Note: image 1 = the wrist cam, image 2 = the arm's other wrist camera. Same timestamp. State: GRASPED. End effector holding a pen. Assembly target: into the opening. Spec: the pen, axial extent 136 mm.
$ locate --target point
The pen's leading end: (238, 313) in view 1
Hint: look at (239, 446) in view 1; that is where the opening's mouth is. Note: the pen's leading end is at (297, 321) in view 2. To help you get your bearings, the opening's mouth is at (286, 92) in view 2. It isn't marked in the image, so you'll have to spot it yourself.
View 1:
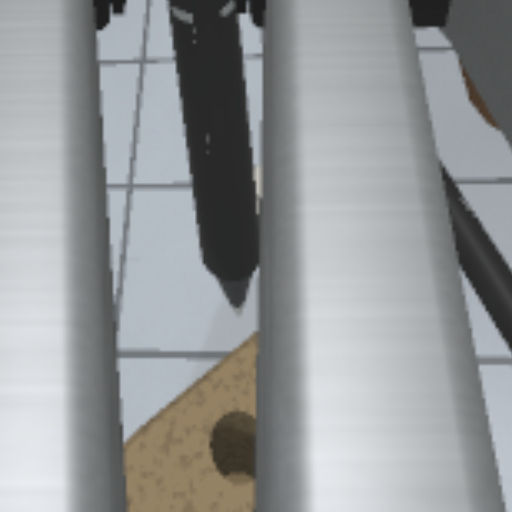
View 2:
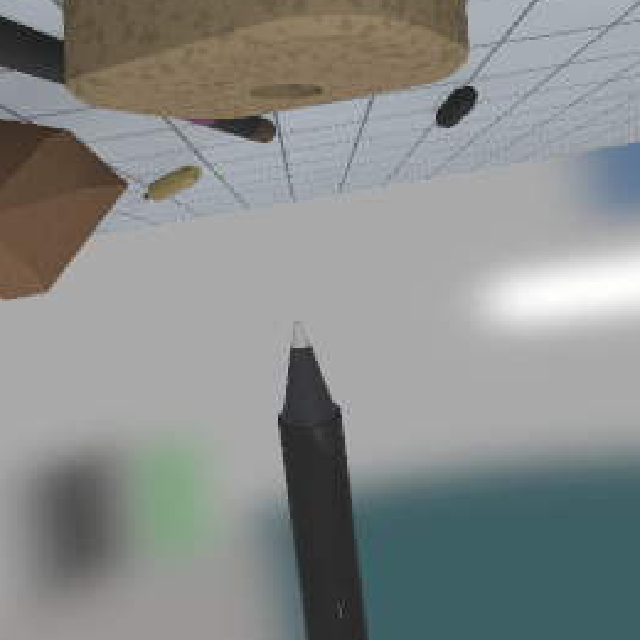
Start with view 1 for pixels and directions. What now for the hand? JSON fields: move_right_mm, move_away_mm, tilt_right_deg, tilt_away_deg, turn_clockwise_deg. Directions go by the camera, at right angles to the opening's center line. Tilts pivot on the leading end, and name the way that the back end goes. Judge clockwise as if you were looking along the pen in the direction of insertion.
{"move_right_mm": 0.0, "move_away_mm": -4.3, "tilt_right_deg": 4, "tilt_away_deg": -7, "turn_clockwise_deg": 0}
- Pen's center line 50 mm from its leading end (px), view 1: (208, 52)
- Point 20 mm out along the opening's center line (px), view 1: (238, 383)
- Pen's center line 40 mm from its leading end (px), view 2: (331, 590)
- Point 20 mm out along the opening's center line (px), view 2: (293, 243)
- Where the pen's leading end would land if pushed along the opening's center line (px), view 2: (287, 98)
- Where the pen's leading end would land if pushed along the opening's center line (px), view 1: (239, 414)

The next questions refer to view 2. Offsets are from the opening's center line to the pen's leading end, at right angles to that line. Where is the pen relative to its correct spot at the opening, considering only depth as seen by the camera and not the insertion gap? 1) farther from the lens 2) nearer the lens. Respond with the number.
1
